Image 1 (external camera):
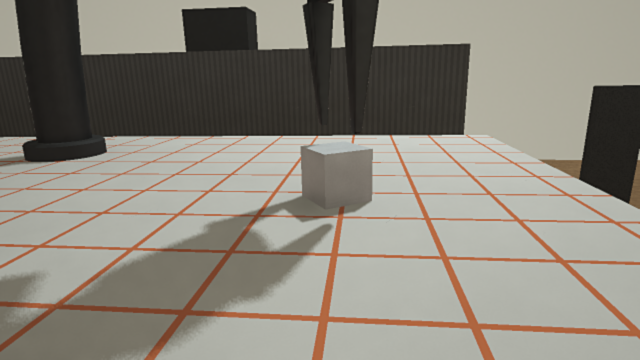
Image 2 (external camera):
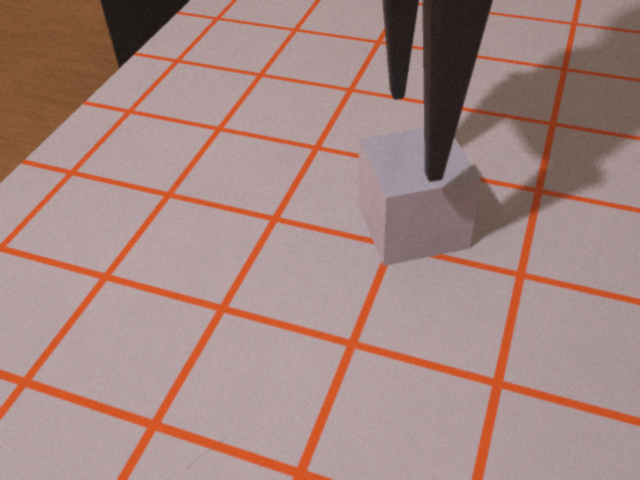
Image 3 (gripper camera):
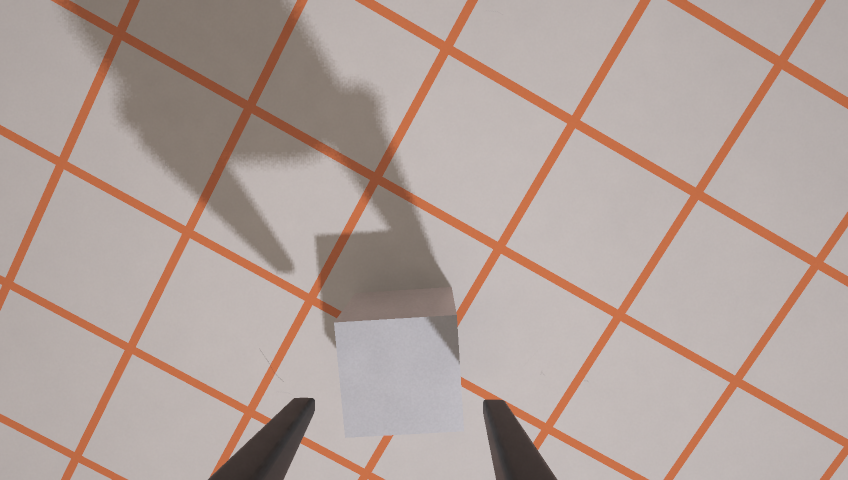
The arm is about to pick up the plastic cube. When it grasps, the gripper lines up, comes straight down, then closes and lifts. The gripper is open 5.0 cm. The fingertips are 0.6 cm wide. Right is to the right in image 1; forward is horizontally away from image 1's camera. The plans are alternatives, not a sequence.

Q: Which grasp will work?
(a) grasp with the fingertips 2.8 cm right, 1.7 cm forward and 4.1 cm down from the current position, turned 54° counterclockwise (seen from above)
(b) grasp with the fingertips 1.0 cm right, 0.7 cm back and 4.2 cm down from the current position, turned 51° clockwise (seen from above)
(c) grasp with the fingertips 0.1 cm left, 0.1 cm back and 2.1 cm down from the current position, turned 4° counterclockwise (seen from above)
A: (c)

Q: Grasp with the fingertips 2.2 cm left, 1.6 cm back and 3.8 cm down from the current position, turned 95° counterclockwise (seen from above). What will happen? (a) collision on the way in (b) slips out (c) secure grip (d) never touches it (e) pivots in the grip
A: a

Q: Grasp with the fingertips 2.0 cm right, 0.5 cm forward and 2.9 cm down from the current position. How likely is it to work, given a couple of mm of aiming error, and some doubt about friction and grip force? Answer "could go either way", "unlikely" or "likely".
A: unlikely

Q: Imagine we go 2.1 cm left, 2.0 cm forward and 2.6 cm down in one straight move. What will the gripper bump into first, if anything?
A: The plastic cube

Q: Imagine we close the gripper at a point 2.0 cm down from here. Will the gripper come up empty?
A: No
